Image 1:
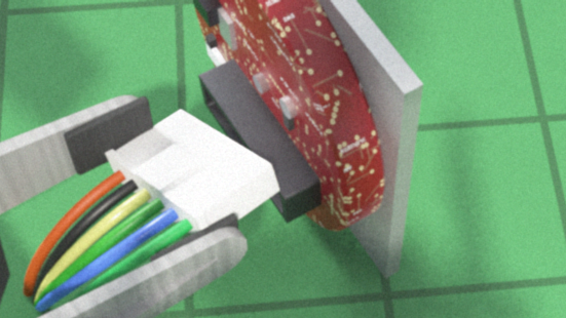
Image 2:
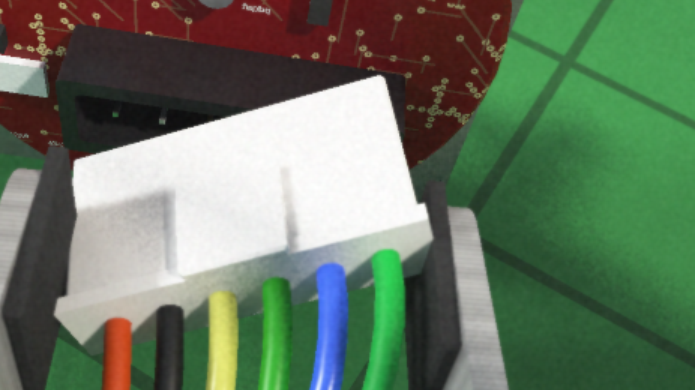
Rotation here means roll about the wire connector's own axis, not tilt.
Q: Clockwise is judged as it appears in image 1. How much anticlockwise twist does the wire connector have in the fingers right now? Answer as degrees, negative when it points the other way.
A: 21.1
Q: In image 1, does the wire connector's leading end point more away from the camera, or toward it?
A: Away
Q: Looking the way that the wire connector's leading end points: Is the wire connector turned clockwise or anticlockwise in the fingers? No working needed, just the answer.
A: Anticlockwise
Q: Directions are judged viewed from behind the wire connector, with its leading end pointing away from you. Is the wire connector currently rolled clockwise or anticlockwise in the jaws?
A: Anticlockwise
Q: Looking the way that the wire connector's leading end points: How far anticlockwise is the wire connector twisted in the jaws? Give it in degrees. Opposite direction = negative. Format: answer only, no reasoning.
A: 21.1
